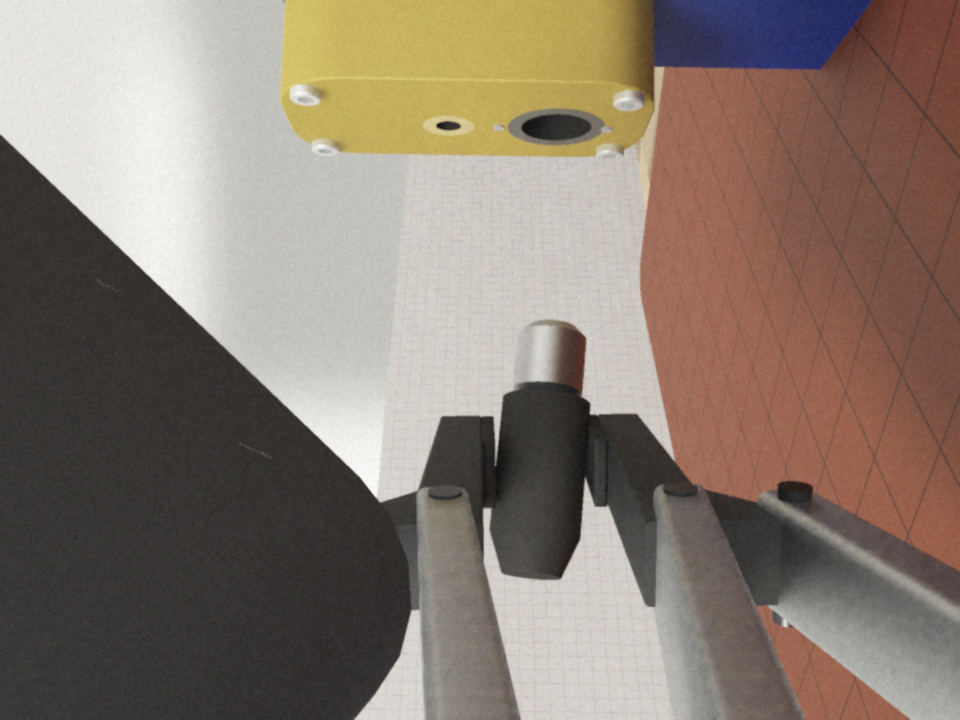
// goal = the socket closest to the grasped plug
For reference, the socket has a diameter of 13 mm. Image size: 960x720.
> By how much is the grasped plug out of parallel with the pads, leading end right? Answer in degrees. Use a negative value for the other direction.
+7
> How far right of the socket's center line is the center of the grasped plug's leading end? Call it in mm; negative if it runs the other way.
0
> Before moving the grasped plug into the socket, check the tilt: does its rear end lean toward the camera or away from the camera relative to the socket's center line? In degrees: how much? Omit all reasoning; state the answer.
Toward, 9 degrees
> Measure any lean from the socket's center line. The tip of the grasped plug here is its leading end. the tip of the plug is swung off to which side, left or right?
right
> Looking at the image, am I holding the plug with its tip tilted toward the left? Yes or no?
No
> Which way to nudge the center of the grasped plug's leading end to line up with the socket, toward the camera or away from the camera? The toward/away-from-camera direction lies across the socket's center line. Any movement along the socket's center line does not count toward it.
Toward
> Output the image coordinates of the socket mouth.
(556, 127)
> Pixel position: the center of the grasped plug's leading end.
(553, 327)
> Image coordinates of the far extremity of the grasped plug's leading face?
(552, 335)
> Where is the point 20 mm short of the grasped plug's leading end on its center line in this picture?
(543, 434)
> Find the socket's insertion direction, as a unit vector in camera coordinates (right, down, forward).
[0.02, -0.99, 0.16]
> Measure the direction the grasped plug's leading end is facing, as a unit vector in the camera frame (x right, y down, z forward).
[0.10, -0.95, 0.30]
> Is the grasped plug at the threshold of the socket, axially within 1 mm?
No
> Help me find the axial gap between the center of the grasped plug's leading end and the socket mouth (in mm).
37 mm
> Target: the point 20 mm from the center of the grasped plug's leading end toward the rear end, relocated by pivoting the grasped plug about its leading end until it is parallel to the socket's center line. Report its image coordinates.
(552, 437)
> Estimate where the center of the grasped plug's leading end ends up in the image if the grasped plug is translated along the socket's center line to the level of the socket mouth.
(554, 134)
